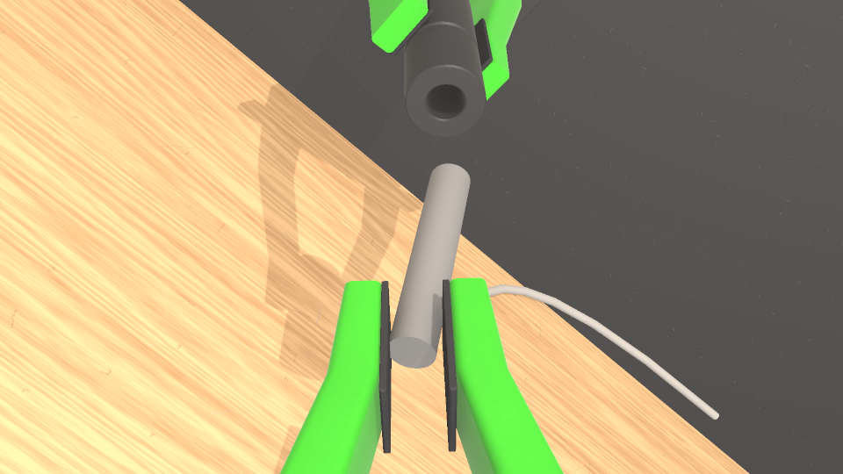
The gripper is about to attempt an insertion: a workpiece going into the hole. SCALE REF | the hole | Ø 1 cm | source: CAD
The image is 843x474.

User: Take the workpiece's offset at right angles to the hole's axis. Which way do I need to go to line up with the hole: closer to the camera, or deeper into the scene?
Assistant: Closer to the camera.

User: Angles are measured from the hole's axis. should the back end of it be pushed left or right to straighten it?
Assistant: right

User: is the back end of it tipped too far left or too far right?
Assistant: left

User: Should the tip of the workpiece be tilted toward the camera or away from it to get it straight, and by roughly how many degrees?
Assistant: Away from the camera, 4°
